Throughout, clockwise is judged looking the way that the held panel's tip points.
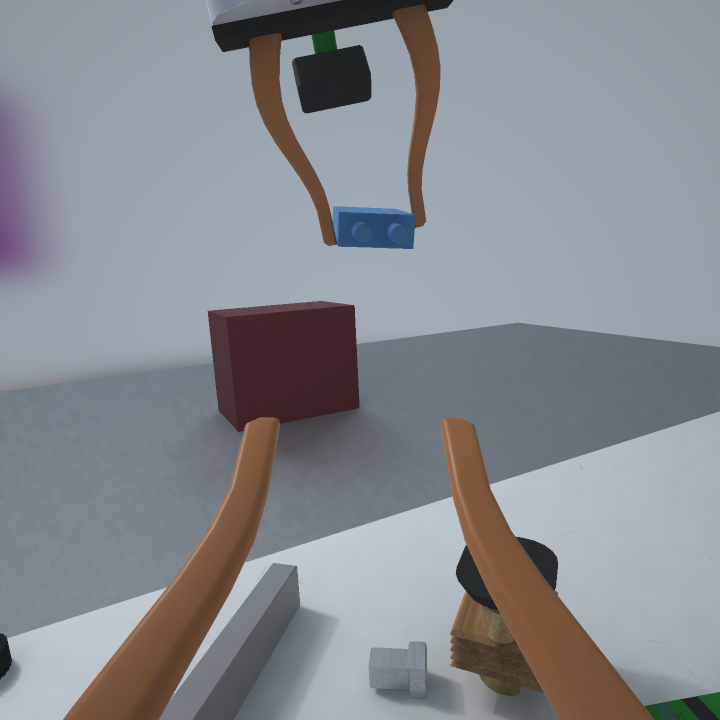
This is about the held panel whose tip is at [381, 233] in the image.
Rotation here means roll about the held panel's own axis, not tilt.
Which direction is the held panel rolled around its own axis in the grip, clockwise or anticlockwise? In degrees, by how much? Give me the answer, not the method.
13.6° anticlockwise
